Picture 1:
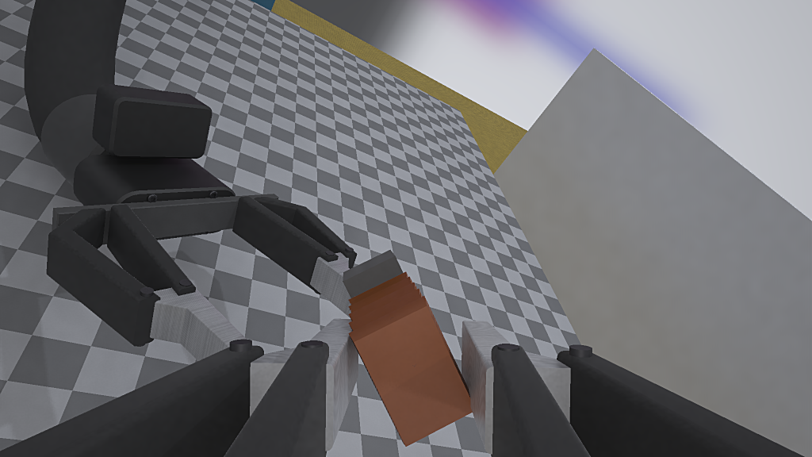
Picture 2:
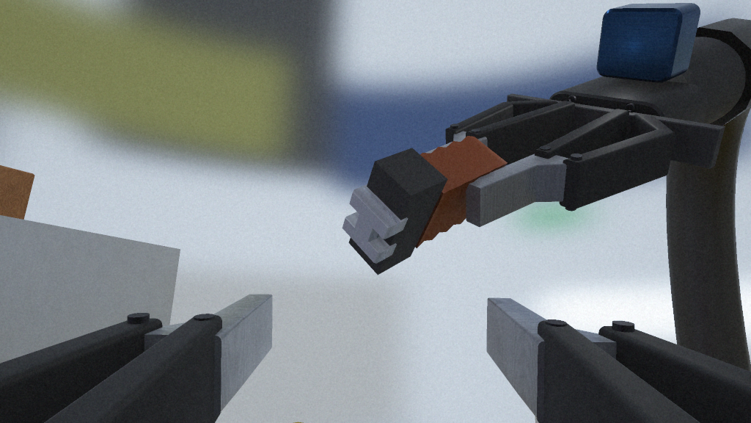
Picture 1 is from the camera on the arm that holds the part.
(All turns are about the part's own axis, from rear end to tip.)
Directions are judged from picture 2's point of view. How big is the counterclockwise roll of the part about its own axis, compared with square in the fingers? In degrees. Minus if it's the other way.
-26

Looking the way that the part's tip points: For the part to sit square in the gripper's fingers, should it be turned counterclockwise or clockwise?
clockwise
